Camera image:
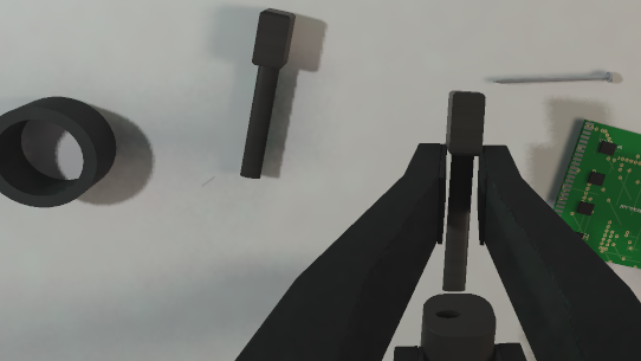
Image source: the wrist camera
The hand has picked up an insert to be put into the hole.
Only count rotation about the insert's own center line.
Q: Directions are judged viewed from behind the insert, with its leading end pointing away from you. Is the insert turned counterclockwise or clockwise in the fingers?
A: counterclockwise

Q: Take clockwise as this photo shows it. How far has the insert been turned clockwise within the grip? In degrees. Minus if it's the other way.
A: -8.1

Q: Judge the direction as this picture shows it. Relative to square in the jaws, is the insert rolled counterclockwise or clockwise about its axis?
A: counterclockwise

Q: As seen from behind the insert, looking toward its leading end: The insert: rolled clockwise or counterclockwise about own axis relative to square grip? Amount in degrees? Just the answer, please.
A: 8.1° counterclockwise
